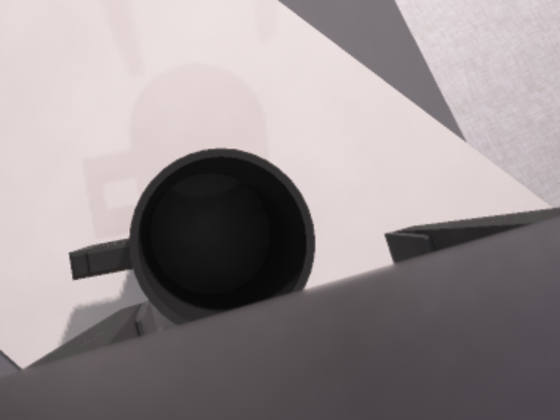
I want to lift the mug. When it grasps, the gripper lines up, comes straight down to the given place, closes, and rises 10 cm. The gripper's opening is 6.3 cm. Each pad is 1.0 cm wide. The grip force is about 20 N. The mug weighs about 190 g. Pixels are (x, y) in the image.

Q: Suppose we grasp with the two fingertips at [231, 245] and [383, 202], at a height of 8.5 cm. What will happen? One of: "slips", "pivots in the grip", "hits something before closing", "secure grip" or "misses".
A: misses
